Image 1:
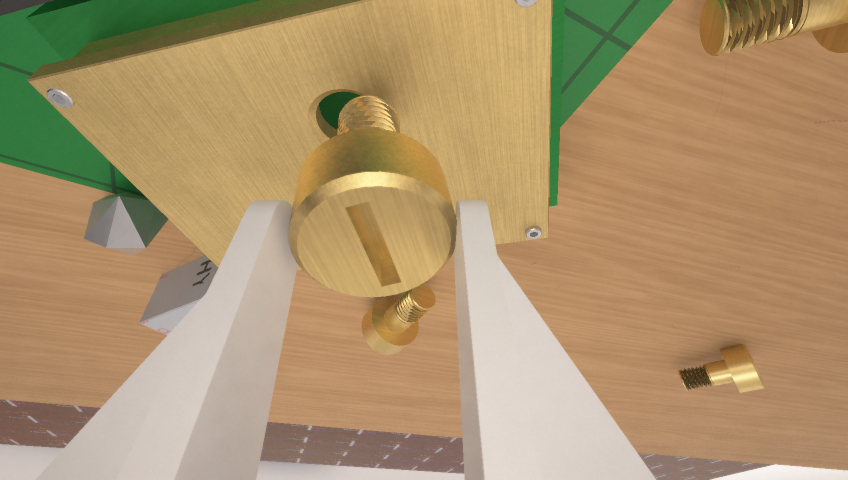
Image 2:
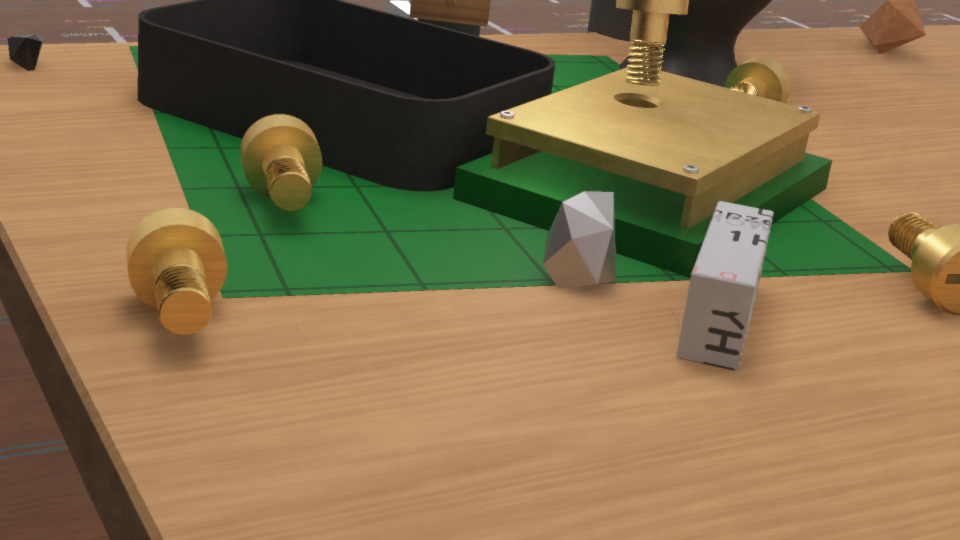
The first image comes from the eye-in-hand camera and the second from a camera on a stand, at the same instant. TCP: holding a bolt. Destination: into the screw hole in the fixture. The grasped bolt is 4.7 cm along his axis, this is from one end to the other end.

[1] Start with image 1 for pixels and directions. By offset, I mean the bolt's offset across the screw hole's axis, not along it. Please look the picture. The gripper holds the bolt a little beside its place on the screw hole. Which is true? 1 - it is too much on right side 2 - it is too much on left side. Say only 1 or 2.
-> 1

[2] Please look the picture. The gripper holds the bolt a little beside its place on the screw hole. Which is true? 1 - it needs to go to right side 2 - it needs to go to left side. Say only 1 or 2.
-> 2

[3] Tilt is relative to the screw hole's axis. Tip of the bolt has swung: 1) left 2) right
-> 1

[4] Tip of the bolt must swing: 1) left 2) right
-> 2

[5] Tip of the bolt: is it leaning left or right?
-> Left.

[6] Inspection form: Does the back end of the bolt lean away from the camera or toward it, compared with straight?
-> The back end leans 9° toward the camera.

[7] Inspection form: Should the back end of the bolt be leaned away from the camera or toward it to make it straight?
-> The back end should be leaned 9° away from the camera.

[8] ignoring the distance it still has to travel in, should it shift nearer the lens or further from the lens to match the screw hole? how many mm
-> further from the lens, 5.8 mm

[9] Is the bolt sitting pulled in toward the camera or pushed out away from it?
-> Pulled in toward the camera, 5.8 mm.
